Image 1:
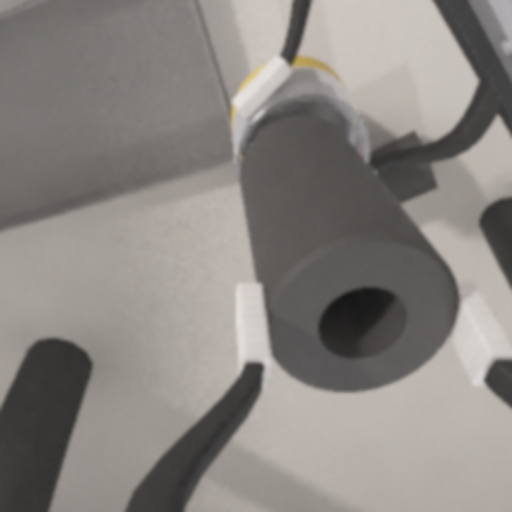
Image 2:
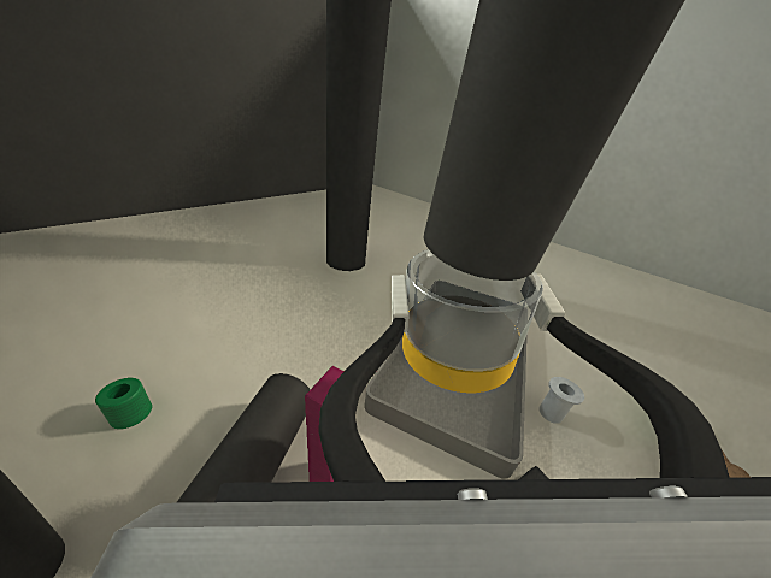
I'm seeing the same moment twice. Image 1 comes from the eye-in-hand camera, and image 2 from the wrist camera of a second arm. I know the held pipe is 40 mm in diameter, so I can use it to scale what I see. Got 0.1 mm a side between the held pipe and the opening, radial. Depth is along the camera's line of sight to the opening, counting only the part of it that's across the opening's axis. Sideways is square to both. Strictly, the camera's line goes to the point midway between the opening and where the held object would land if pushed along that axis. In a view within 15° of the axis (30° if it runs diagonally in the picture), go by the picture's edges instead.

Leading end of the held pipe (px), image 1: (297, 175)
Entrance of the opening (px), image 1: (302, 161)
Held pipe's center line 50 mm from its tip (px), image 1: (325, 240)
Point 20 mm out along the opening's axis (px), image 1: (311, 189)
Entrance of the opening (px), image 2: (472, 271)
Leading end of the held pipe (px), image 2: (478, 246)
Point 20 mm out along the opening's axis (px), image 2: (482, 218)
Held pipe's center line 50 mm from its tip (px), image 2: (545, 72)
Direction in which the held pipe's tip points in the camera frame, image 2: [-0.13, 0.77, 0.62]
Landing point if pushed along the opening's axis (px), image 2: (474, 268)
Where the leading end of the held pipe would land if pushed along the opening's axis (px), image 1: (294, 163)
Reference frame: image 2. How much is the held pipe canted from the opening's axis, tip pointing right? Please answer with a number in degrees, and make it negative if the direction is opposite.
-8
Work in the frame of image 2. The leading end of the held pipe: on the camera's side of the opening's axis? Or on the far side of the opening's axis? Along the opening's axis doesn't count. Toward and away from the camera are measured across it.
Far side
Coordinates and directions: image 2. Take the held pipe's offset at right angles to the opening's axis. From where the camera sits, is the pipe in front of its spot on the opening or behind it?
behind
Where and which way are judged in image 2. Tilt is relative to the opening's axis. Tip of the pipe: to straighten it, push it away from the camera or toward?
Toward
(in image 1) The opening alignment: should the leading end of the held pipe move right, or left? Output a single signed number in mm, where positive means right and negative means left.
3
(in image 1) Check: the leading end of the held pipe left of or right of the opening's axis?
Left
